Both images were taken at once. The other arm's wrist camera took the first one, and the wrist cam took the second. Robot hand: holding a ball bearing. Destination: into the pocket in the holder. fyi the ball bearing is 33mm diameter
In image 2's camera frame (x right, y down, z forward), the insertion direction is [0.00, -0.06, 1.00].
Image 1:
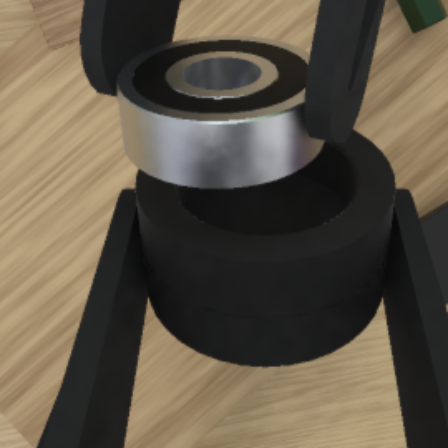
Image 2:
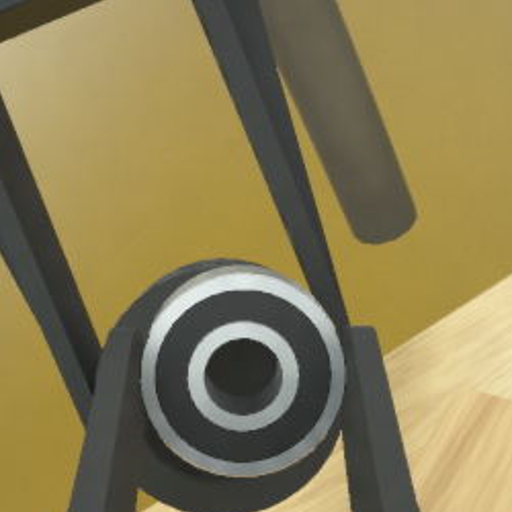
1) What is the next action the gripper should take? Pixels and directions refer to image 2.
Tilt the ball bearing's tail end 3° toward the top of the picture, pivoting on its leading end. Shift the ball bearing 4 mm to the left and 9 mm toward the bottom of the picture. Then guide it straight in.
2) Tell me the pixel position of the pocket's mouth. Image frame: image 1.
x=265, y=174
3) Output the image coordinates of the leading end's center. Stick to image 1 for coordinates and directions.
x=224, y=133
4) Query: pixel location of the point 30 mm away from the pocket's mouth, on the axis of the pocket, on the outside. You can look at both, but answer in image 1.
x=265, y=20
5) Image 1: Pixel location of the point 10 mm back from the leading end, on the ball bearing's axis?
x=222, y=78
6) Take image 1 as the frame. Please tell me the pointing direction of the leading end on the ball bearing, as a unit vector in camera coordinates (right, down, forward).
[0.01, 0.87, 0.48]
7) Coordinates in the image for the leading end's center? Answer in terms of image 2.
x=241, y=360
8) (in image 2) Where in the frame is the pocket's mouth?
x=221, y=393
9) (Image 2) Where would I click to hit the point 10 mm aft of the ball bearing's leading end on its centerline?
x=243, y=375
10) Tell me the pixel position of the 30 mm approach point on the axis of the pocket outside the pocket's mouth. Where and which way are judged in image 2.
x=216, y=438
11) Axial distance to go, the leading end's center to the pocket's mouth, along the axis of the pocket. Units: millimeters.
13 mm
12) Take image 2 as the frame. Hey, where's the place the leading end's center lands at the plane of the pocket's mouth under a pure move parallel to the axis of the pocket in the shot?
x=241, y=347
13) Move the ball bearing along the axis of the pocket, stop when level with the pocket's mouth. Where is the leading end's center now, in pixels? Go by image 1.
x=226, y=195
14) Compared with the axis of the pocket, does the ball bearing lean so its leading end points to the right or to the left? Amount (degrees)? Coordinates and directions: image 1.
0°
